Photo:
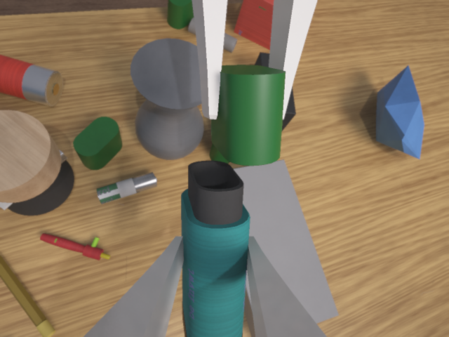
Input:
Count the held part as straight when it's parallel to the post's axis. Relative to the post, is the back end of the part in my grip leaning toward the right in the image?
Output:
No

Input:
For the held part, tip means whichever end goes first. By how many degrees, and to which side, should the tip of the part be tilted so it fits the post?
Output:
2.4° to the left

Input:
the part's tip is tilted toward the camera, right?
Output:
no

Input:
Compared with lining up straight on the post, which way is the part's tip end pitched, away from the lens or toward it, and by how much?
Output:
Away from the lens, 4.8°

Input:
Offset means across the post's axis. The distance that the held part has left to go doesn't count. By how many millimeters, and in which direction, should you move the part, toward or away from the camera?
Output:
8.1 mm toward the camera

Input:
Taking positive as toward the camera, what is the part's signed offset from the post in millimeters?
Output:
-8.1 mm

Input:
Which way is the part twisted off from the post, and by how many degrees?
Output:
Counterclockwise, 3.2°

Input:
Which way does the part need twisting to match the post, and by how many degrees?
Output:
Clockwise, 3.2°

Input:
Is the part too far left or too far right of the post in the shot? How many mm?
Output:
Right, 12.2 mm

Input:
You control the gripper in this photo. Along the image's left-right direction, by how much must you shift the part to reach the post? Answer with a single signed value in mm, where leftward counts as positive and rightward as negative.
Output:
+12.2 mm
